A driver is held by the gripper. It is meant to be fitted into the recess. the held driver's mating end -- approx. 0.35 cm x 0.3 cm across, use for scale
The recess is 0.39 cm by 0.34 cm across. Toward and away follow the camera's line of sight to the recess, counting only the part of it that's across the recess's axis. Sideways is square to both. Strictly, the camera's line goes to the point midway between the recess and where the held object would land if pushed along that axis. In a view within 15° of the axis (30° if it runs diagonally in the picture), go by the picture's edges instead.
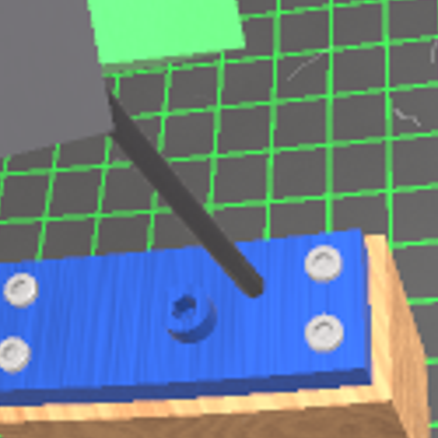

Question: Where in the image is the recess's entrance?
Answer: (183, 307)
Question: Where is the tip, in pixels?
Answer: (255, 288)
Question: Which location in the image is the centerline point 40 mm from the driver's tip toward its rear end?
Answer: (129, 138)
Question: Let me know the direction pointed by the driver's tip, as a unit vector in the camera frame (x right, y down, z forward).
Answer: [0.35, 0.61, 0.71]
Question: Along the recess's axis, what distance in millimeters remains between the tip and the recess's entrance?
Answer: 2 mm
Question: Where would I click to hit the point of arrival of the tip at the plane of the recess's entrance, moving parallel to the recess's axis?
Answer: (258, 293)
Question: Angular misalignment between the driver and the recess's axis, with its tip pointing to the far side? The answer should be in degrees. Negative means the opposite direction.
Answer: -4
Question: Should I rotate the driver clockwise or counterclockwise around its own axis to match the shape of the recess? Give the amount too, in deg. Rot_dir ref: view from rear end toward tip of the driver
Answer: Hard to tell from this view: probably between 26 degrees clockwise and 14 degrees counterclockwise. A closer look or another angle would help.
